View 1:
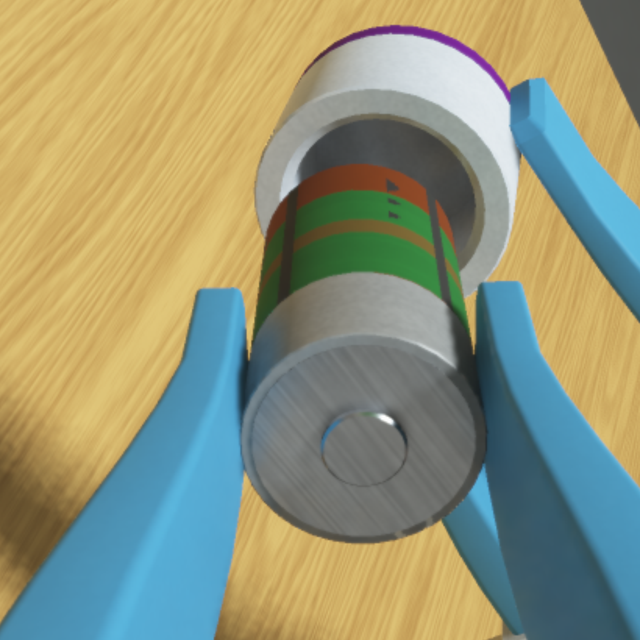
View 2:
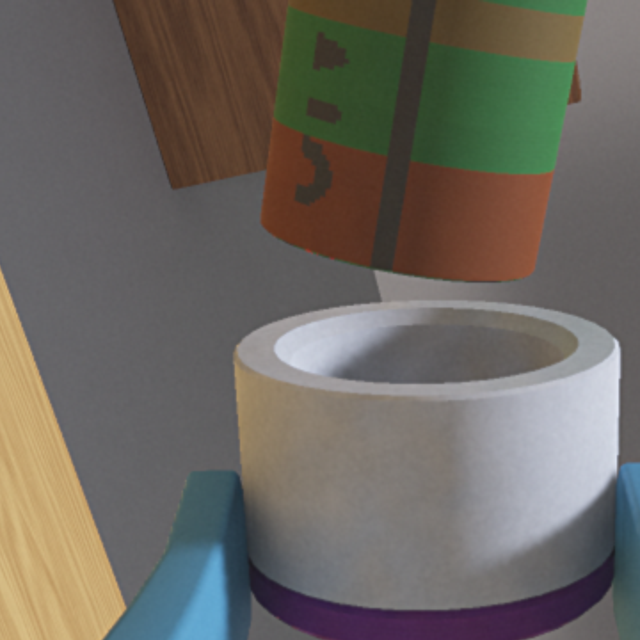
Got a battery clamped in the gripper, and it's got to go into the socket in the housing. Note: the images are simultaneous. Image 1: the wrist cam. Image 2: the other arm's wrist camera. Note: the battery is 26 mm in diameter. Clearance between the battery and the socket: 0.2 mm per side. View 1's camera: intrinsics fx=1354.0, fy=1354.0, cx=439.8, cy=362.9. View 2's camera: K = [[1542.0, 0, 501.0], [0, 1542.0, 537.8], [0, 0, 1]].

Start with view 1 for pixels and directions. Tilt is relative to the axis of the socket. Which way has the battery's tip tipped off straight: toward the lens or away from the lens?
Away from the lens, by 8°.
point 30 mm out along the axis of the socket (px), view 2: (419, 15)
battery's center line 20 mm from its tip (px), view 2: (434, 26)
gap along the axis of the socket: 9 mm
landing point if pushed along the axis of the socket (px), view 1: (369, 221)
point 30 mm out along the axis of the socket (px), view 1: (347, 320)
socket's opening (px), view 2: (427, 342)
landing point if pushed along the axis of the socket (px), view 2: (401, 344)
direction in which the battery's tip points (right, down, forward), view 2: [-0.19, 0.91, 0.36]
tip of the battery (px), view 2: (398, 246)
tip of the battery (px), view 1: (359, 253)
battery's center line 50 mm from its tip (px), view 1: (364, 444)
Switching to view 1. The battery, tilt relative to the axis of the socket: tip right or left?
left
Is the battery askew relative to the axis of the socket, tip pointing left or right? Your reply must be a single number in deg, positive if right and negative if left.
-8
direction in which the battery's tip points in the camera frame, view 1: [-0.06, -0.47, 0.88]
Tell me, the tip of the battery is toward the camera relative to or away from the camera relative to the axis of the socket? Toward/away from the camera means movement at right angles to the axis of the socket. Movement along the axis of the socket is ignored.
away
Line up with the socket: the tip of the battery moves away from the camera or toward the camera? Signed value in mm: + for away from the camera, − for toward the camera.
-2
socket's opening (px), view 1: (382, 209)
